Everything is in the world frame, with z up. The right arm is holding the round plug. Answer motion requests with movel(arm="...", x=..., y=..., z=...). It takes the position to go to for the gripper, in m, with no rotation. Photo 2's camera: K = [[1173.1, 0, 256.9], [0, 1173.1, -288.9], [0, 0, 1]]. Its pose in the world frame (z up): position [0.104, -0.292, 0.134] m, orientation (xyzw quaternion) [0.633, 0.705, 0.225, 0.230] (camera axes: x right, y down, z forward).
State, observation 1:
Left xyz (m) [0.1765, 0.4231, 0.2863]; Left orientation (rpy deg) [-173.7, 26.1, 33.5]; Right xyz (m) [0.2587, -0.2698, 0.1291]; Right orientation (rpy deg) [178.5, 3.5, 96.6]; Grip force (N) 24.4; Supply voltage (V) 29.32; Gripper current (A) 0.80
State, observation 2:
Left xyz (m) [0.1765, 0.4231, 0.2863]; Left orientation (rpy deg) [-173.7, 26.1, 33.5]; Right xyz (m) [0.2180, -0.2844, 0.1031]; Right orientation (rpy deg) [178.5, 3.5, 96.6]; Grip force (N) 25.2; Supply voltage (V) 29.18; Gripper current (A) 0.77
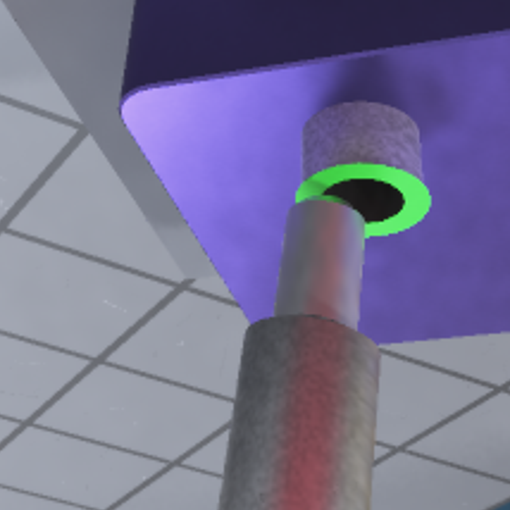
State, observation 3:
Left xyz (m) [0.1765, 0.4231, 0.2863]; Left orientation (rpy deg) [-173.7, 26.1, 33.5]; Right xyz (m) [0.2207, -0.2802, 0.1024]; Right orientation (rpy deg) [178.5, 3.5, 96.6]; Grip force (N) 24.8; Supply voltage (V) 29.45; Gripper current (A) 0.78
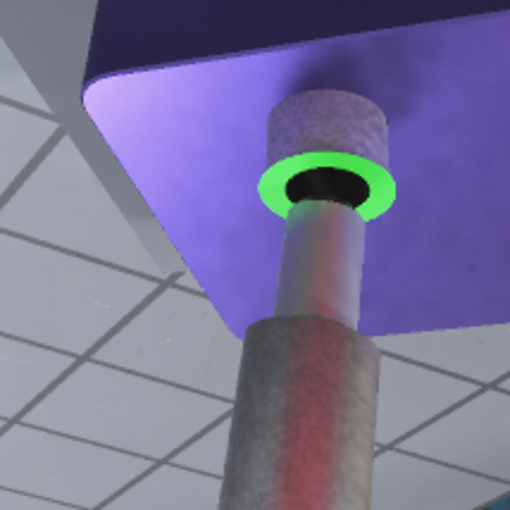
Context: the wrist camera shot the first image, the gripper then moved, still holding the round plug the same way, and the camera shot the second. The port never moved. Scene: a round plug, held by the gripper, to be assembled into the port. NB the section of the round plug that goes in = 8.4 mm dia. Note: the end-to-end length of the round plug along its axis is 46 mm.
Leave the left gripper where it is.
movel(arm="left", x=0.1765, y=0.4231, z=0.2863)
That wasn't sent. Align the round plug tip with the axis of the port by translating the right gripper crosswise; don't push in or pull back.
movel(arm="right", x=0.2197, y=-0.2803, z=0.1024)
